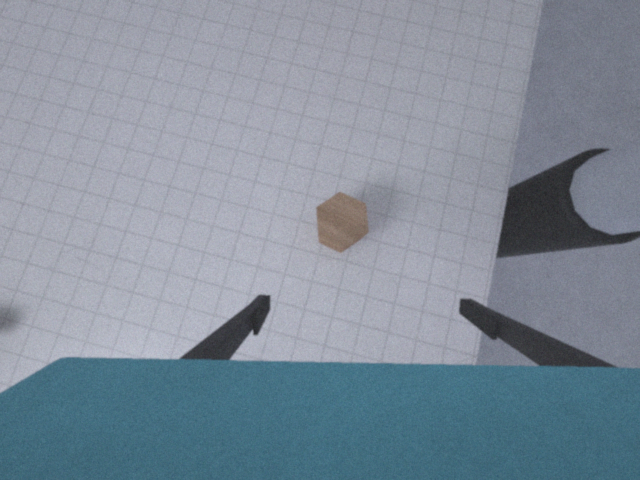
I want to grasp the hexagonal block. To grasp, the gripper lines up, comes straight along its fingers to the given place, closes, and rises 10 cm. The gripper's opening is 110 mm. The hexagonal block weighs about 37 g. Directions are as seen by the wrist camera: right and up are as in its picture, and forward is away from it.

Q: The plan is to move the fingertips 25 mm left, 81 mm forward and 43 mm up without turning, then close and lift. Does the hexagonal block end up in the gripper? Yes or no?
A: Yes

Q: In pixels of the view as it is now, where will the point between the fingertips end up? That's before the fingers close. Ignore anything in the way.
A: (320, 232)

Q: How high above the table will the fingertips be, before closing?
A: 24 mm
